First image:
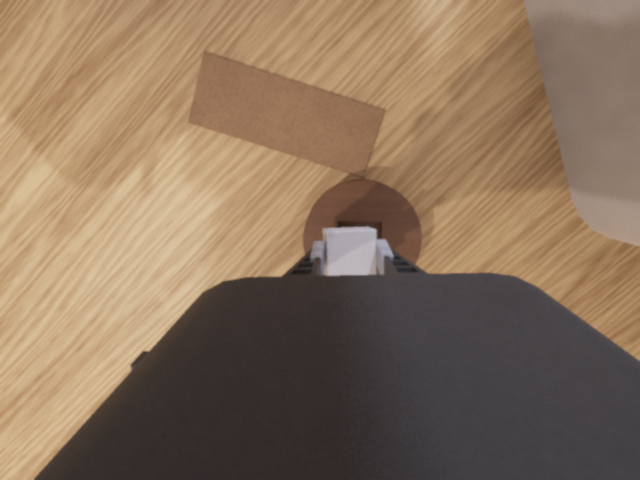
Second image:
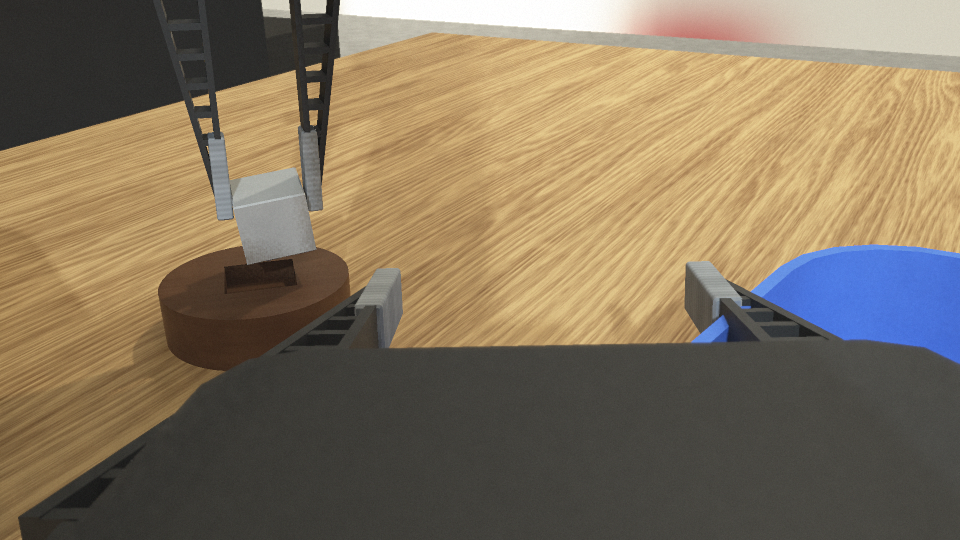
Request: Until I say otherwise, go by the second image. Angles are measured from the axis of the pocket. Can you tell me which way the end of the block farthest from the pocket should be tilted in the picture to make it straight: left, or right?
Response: Right

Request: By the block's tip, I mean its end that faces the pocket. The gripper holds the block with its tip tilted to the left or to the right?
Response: The tip is tilted to the right.

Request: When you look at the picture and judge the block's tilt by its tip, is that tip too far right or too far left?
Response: The tip is too far right.

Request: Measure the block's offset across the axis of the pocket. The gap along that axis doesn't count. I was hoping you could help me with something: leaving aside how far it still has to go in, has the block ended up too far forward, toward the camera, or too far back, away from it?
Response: back

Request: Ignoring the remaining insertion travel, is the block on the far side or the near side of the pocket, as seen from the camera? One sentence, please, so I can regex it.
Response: It is on the far side.

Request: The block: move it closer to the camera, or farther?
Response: Closer

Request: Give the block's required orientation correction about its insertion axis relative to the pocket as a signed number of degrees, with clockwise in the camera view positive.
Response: 2.6°

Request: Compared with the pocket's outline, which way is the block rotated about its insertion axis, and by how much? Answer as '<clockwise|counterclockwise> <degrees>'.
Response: counterclockwise 2.6

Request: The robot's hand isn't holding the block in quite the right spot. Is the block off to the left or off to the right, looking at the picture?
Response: It's off to the right.

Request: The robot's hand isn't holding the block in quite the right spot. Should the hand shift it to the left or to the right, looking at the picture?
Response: It should shift it to the left.

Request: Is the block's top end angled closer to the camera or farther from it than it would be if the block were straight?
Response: It's angled closer to the camera.

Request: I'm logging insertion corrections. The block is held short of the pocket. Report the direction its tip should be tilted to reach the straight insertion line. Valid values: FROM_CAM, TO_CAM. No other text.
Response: TO_CAM

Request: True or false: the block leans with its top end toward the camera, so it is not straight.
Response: True
